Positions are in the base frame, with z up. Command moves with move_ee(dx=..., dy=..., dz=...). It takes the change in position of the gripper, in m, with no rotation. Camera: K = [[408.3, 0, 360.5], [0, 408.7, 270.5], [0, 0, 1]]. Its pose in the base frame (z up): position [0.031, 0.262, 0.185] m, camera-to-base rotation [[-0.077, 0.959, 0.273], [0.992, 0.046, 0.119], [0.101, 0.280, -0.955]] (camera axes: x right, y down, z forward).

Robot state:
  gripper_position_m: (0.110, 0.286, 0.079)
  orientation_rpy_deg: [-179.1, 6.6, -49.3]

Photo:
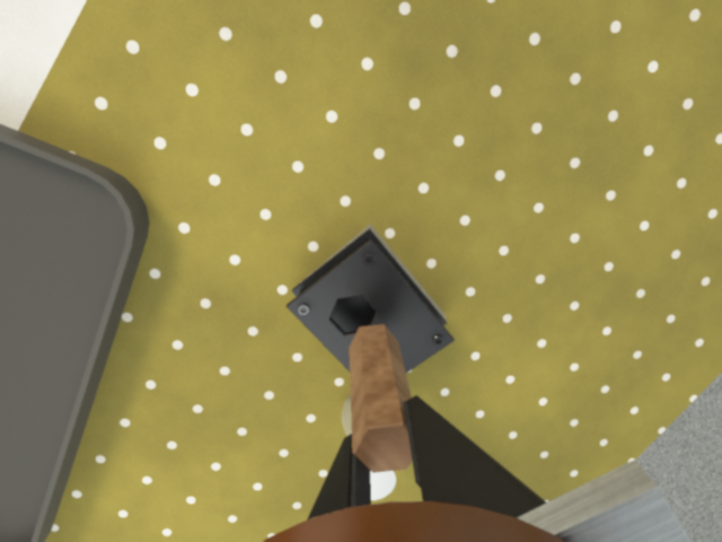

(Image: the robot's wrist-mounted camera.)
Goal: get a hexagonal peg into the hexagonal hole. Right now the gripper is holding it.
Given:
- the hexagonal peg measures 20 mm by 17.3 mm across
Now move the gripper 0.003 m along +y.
move_ee(dx=0.000, dy=0.003, dz=0.000)

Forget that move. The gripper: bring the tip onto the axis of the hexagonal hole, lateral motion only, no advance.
move_ee(dx=-0.005, dy=-0.009, dz=0.000)
